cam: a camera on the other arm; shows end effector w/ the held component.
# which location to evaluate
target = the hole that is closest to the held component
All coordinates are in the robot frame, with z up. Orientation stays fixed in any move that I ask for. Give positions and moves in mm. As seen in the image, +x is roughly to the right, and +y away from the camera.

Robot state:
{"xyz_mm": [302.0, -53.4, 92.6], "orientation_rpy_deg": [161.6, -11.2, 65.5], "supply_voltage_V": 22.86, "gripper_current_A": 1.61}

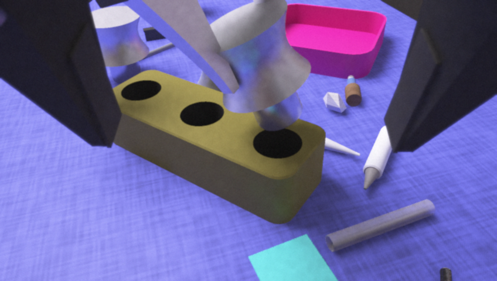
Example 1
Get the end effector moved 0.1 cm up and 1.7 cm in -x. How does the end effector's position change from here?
[-17.0, 0.0, 1.0]
